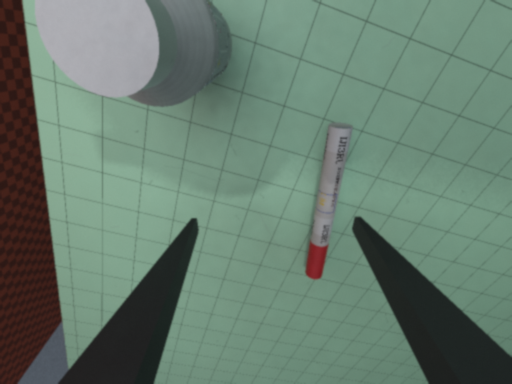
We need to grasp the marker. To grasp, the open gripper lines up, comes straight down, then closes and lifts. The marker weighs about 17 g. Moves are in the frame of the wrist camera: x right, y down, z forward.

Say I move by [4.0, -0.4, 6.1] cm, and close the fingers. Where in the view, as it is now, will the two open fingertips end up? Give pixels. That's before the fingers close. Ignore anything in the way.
[265, 209] and [373, 208]

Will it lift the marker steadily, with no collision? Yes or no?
Yes

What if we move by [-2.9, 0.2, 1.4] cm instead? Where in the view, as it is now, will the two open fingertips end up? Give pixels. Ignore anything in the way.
[156, 224] and [297, 222]

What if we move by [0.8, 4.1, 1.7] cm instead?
[216, 285] and [354, 284]

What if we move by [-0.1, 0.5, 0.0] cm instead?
[195, 231] and [351, 230]

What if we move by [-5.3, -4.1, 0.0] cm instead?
[104, 150] and [259, 149]

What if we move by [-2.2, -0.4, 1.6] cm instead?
[168, 214] and [308, 212]

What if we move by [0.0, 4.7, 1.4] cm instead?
[203, 296] and [344, 295]

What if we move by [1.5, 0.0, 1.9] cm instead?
[227, 220] and [364, 219]
